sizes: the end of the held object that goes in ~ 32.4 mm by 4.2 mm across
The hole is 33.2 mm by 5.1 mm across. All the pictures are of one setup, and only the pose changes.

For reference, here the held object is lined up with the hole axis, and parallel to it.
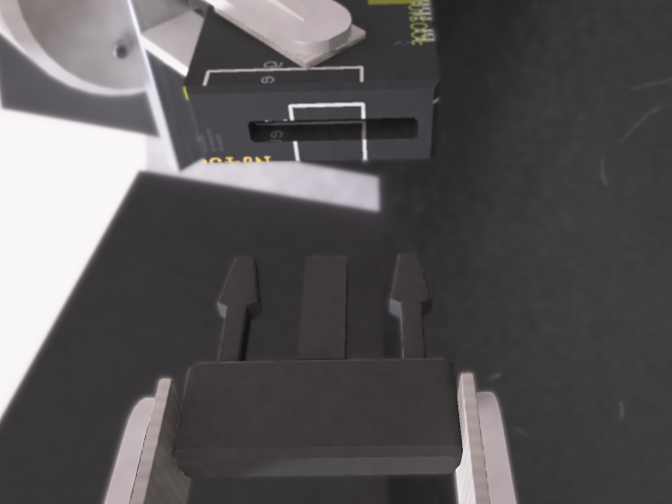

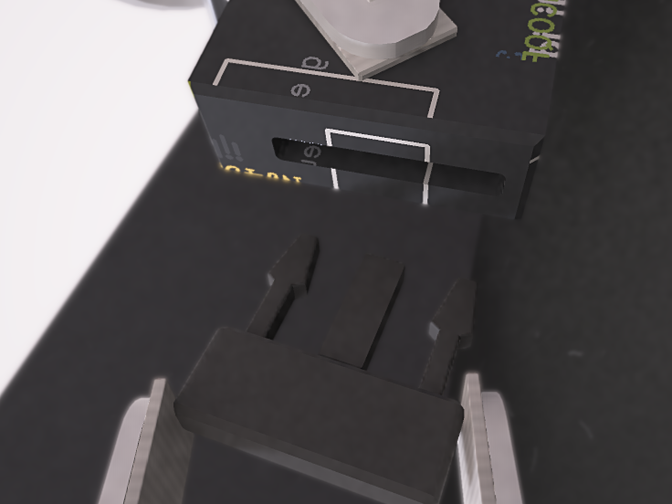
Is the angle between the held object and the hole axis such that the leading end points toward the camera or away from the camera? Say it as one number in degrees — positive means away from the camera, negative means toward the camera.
+7

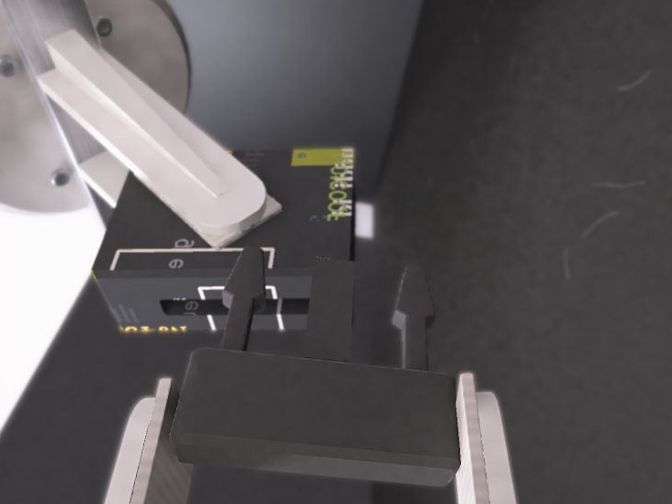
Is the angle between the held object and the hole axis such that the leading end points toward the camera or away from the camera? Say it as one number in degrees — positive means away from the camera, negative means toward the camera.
+1

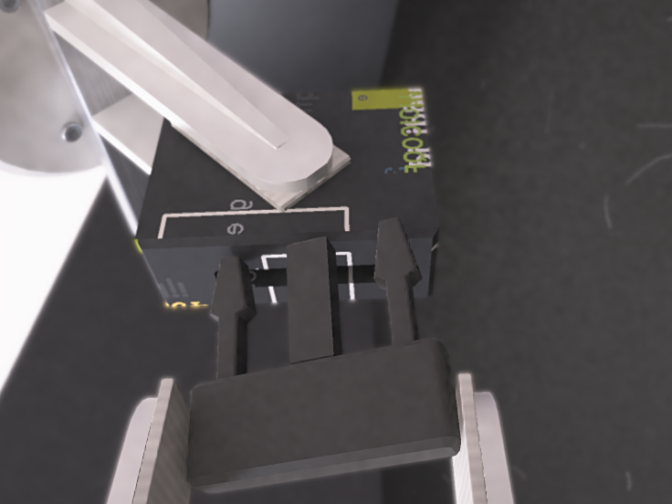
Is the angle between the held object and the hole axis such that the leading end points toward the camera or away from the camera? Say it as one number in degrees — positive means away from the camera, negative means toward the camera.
-7

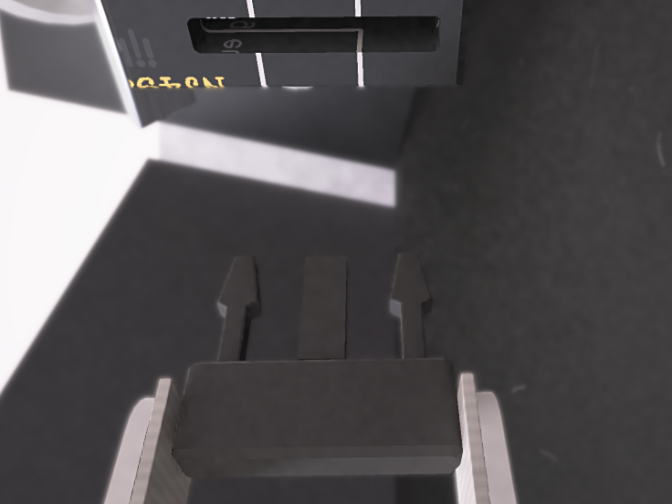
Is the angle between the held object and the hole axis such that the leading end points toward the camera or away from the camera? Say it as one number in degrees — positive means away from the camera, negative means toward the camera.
0

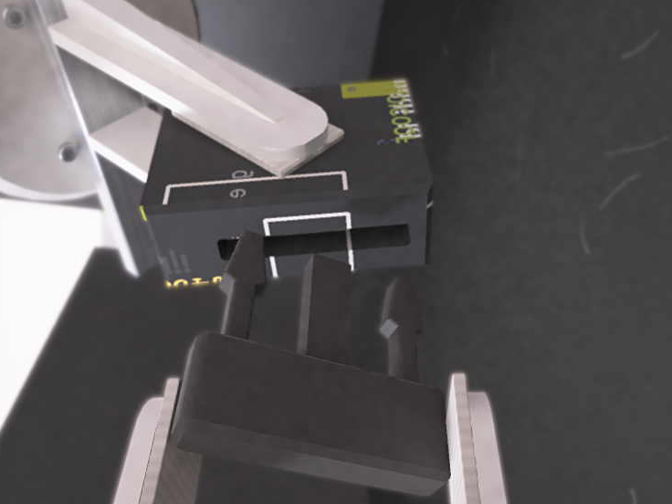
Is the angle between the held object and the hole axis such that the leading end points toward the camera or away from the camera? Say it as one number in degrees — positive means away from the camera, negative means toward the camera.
-4

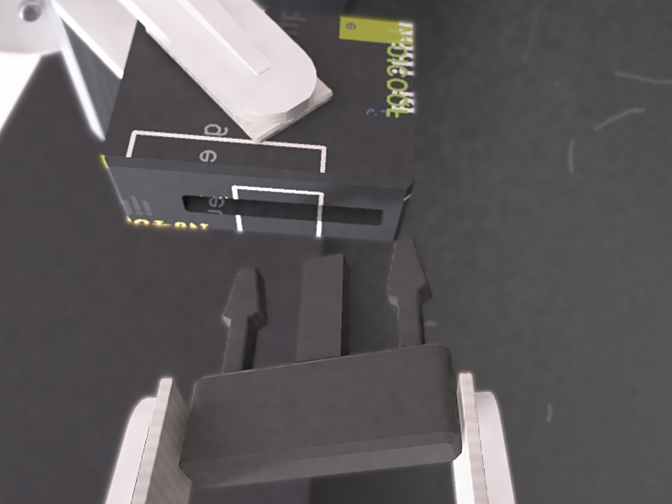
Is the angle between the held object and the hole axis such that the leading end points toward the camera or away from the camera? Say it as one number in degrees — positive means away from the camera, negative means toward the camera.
+13

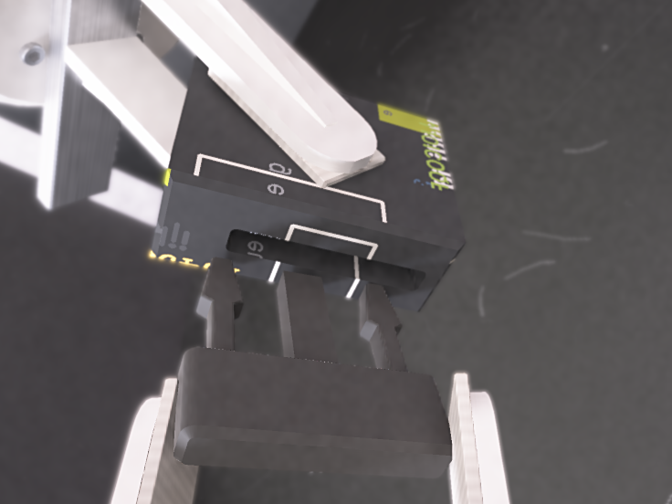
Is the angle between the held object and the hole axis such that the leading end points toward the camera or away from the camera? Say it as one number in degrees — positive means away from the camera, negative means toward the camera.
+7
